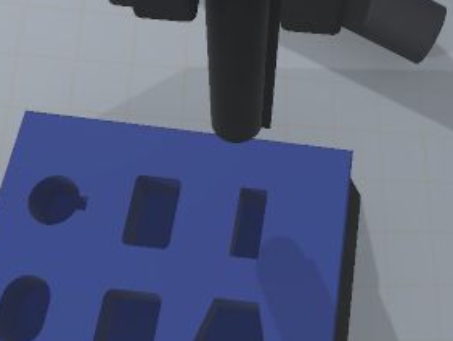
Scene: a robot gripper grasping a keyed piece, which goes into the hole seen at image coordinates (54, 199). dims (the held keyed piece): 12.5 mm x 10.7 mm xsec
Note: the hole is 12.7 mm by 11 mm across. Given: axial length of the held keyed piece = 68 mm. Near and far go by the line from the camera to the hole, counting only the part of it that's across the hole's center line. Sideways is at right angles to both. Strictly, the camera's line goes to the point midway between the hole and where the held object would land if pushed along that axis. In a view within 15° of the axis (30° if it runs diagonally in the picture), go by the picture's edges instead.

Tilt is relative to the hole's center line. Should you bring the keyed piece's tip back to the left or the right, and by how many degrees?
The right, 5°
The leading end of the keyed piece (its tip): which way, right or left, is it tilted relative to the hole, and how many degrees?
Left, 5°
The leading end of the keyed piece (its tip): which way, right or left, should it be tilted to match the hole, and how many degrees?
Right, 5°
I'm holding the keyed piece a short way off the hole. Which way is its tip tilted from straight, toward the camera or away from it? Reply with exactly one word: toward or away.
toward
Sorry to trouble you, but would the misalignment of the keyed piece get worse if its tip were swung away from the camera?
No
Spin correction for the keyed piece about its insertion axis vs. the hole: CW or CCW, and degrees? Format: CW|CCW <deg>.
CW 3
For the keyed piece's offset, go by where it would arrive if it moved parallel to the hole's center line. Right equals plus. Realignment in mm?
-40.7 mm
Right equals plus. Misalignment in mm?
40.7 mm
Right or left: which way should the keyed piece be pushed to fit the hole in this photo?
It should be pushed to the left.
